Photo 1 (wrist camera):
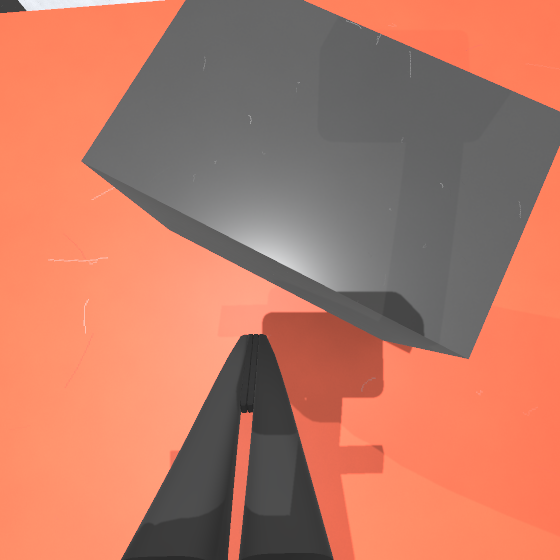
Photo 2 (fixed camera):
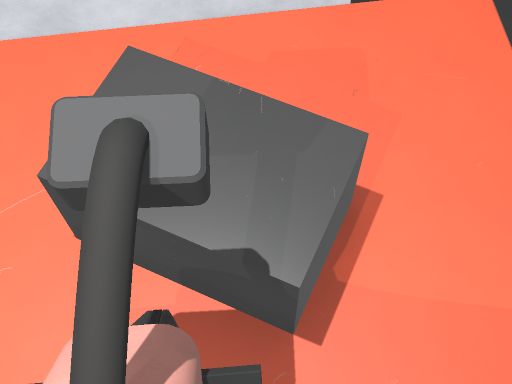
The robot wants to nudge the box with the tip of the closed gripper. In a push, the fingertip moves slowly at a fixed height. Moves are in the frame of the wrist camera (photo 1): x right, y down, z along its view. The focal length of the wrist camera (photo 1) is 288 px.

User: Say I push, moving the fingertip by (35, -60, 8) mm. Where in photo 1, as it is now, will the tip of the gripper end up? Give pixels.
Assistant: (331, 204)

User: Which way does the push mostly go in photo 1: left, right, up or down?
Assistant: up

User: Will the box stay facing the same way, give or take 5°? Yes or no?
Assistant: No
